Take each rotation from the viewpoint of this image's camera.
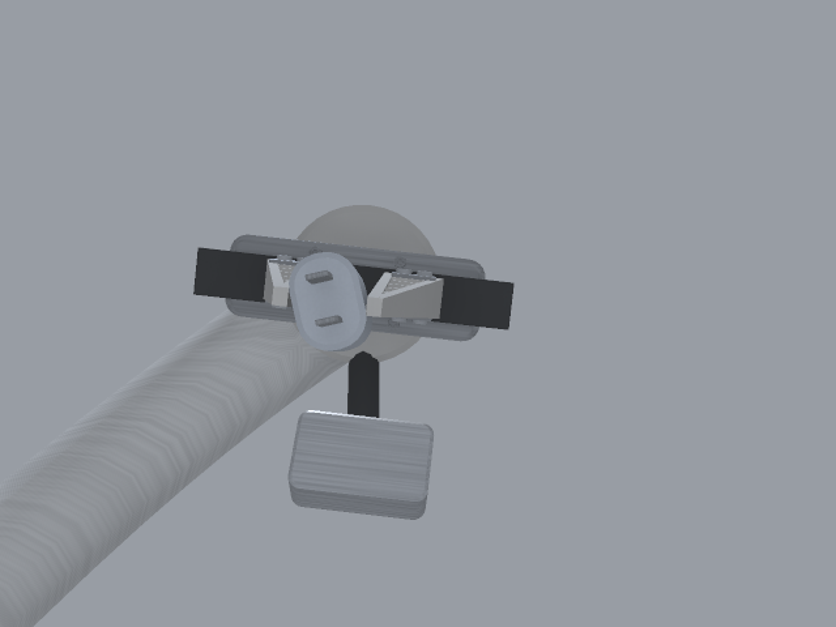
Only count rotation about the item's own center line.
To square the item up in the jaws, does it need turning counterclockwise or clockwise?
clockwise
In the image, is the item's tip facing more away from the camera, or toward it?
toward
